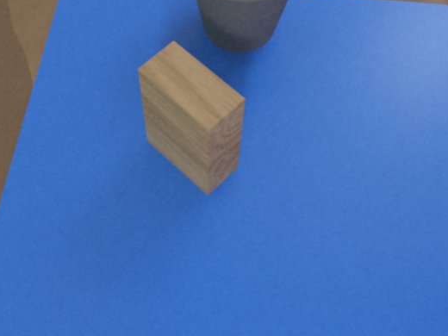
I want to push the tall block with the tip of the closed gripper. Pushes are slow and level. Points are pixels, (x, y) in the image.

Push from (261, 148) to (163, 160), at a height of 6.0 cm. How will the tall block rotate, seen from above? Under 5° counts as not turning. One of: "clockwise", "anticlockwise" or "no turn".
clockwise

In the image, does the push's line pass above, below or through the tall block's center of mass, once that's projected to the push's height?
Below it

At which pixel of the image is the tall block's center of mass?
(191, 121)

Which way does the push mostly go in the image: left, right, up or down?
left
